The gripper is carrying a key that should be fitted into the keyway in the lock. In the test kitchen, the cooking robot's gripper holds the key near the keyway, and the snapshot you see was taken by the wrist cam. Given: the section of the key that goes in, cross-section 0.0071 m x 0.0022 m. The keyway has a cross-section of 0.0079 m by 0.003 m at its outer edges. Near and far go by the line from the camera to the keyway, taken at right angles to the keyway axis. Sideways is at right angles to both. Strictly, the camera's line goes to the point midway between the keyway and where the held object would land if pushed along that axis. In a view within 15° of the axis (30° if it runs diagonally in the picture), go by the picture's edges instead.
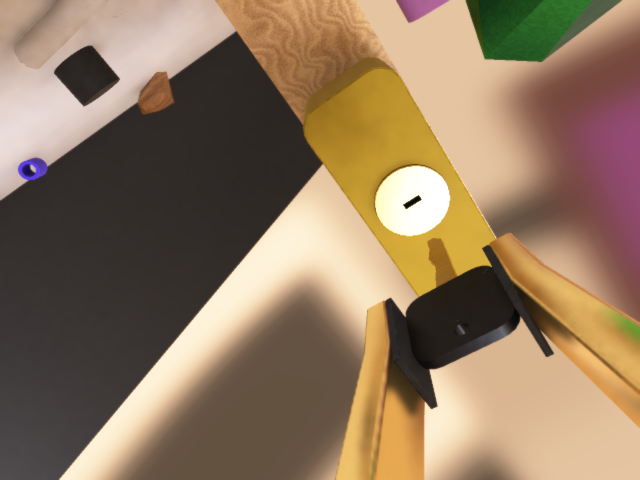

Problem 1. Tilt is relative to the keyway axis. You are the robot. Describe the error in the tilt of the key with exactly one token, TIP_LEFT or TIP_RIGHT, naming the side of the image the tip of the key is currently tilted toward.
TIP_RIGHT
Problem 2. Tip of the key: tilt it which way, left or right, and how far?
3° to the left
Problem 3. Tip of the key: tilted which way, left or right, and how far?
3° to the right
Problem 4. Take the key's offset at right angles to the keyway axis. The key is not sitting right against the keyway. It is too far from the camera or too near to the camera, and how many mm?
Too near to the camera, by 1.0 mm.
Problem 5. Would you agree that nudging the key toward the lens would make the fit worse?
Yes
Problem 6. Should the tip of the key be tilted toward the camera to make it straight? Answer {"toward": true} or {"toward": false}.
{"toward": true}
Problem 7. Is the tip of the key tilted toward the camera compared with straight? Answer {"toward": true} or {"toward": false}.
{"toward": false}
